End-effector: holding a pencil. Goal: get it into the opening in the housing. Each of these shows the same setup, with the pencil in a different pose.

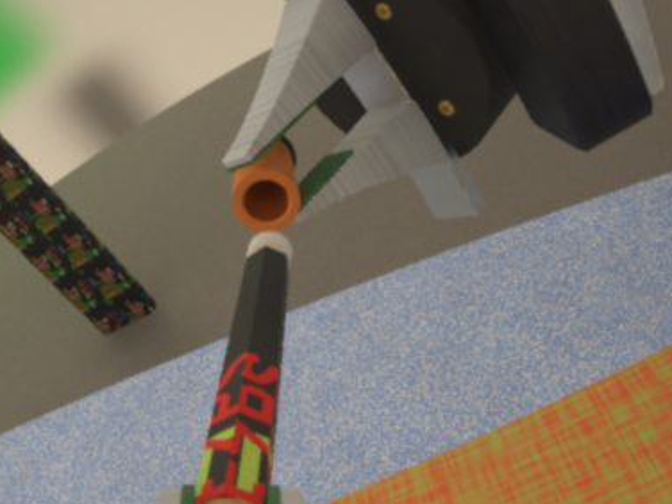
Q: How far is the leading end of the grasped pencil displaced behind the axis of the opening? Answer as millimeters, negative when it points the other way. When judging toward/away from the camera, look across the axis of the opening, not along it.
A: 2

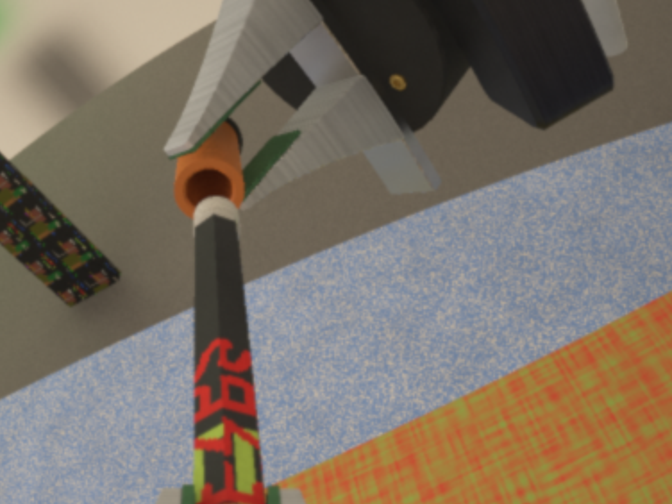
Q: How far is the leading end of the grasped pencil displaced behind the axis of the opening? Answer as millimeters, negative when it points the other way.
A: -3

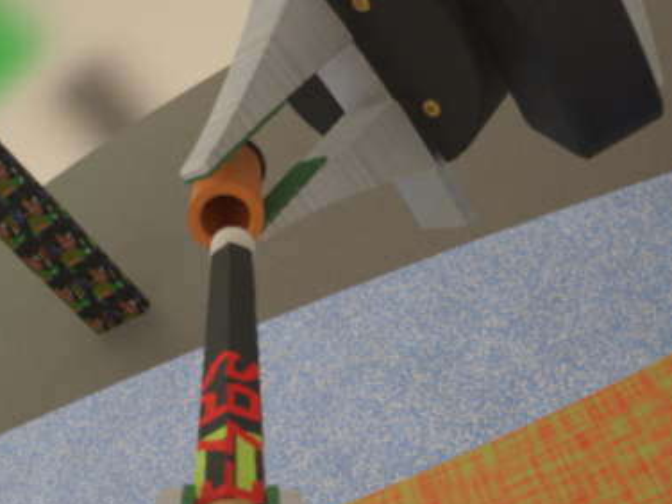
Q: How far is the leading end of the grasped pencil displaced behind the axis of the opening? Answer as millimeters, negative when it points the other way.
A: 3

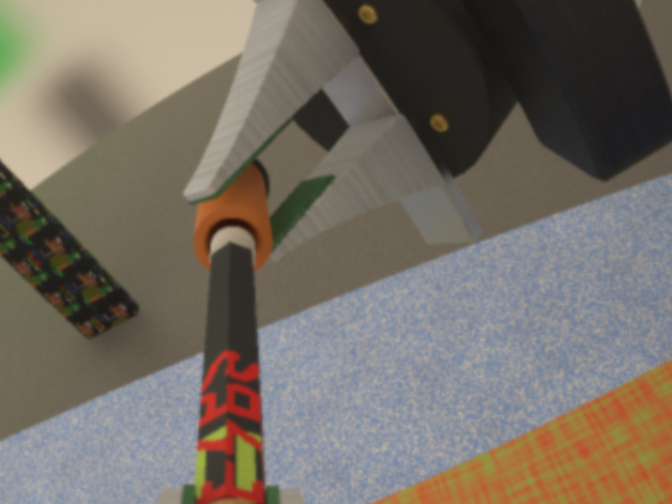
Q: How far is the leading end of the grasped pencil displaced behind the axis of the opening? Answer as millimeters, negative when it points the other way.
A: 0

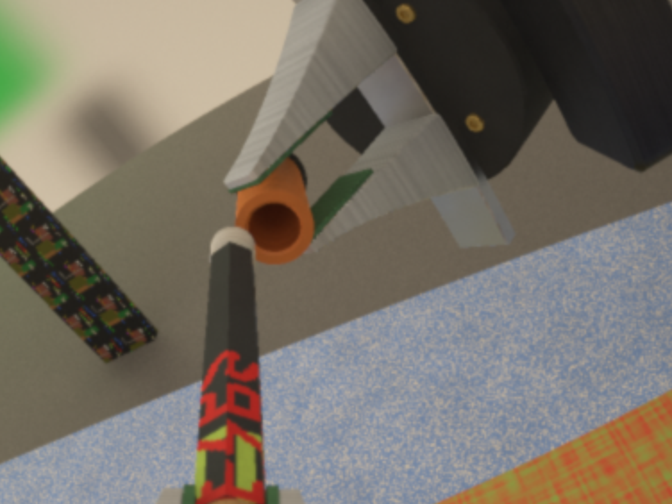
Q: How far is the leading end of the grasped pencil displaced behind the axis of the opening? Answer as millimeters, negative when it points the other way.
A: 3

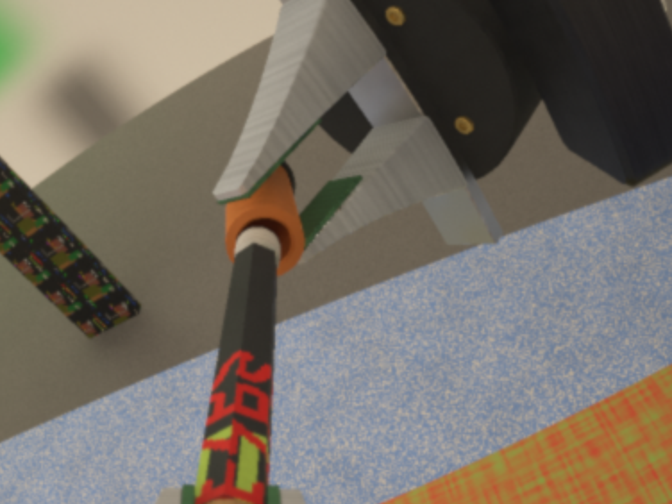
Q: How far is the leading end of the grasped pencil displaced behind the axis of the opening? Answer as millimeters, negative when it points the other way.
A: 0

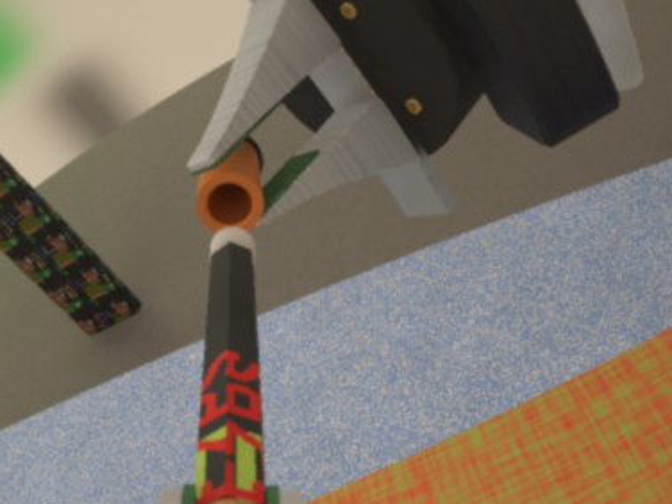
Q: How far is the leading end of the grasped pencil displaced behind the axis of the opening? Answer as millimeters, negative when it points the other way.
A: 0
